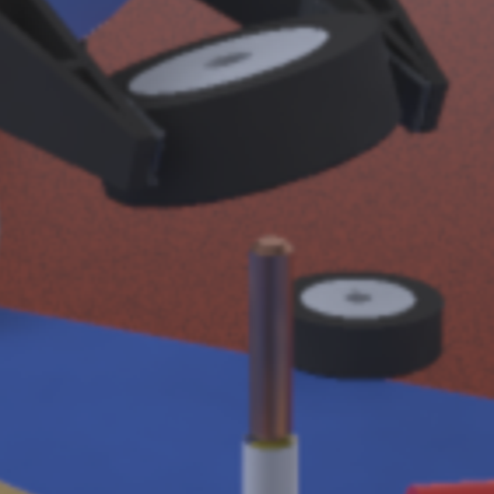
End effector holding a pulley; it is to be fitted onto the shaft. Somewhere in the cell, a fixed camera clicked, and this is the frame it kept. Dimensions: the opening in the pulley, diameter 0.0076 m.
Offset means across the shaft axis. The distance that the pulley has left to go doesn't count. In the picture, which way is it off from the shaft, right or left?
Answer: left

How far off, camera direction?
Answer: 4.2 mm too close to the camera.

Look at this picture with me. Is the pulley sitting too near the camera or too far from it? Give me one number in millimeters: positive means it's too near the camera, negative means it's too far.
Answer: +4.2 mm

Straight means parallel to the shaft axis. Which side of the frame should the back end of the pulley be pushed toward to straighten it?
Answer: Right
